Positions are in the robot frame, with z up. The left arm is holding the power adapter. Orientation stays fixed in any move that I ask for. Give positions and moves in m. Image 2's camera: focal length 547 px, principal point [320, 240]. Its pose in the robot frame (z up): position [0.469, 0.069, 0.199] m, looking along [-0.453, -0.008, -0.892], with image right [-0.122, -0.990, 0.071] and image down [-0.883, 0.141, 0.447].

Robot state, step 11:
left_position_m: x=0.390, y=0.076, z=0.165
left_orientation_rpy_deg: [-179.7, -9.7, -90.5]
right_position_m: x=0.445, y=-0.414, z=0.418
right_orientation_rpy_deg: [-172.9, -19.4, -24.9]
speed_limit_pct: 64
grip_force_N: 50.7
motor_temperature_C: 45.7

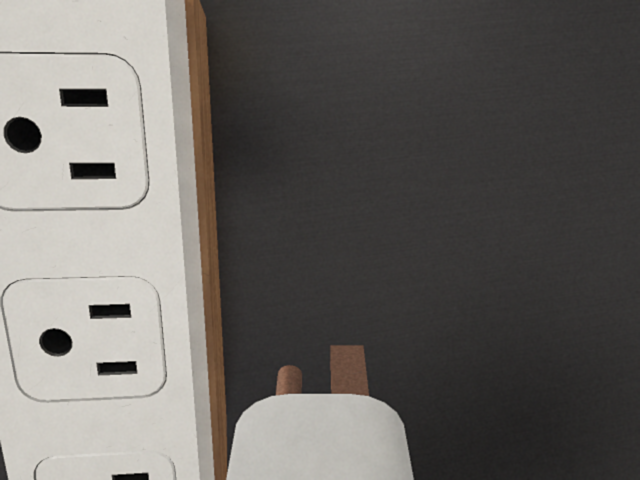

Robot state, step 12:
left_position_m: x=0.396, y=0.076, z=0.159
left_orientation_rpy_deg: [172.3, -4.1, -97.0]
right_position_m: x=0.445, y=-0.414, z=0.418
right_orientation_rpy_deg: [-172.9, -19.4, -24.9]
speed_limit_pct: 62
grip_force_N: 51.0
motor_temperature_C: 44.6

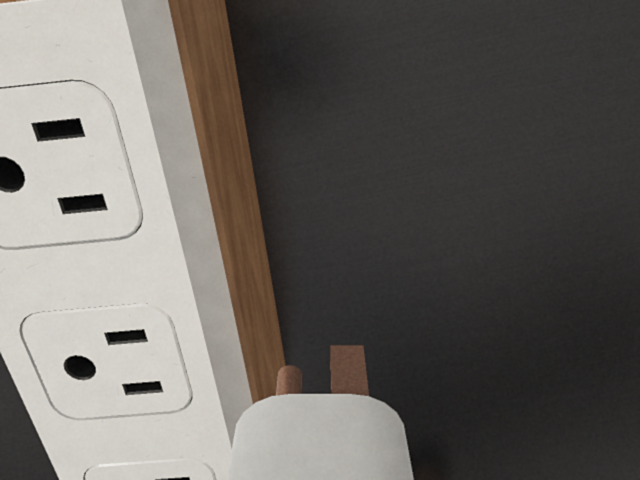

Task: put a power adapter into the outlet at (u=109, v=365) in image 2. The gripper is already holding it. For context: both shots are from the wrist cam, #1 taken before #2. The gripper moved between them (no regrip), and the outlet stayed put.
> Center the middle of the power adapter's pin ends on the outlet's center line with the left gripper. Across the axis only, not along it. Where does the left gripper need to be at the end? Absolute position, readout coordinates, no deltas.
x=0.403, y=0.117, z=0.156
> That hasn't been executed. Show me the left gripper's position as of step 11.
x=0.390, y=0.076, z=0.165
